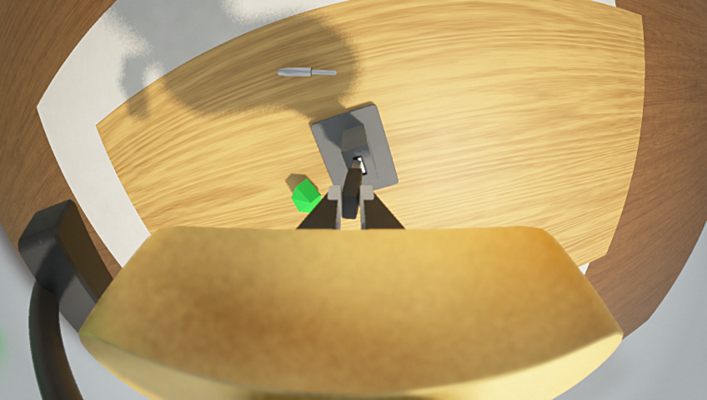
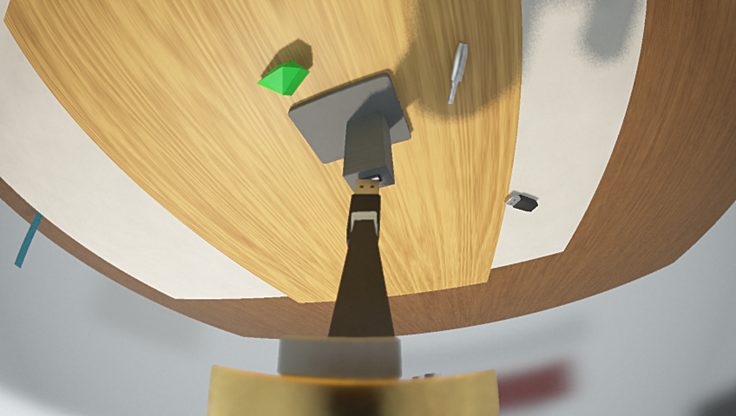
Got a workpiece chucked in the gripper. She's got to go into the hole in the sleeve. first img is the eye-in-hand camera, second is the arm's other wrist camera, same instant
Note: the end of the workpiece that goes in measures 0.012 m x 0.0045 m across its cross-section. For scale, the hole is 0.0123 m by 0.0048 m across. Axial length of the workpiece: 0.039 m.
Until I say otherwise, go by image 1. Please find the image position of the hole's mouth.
(360, 166)

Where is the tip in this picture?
(357, 169)

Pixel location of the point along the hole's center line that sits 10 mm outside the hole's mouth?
(360, 173)

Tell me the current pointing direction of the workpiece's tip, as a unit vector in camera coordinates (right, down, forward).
[0.12, -0.55, 0.82]

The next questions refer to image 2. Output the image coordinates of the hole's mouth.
(369, 180)

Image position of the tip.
(367, 182)

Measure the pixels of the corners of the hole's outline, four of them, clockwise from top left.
(356, 180), (378, 174), (381, 180), (360, 186)

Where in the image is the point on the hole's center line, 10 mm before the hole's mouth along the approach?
(369, 195)

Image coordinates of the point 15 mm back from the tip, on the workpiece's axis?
(365, 203)

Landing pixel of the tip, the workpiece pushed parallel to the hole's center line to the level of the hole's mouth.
(367, 178)

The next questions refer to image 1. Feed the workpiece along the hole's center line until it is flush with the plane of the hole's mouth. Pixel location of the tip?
(357, 167)

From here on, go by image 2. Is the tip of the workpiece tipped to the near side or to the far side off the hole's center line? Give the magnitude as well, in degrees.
Far side, 7°

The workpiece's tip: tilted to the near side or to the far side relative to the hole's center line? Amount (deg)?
Far side, 7°

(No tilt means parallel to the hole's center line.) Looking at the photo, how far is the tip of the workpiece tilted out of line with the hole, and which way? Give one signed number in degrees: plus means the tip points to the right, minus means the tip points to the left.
4°

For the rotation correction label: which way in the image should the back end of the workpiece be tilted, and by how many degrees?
Right, 4°

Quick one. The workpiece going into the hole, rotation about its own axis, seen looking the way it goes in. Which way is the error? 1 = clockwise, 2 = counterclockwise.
1

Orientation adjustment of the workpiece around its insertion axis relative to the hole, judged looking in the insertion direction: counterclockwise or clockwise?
counterclockwise

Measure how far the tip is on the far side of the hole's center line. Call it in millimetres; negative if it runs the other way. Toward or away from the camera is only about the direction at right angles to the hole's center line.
-1.8

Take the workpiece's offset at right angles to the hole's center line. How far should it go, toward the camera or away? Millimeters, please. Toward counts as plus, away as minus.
-1.8 mm
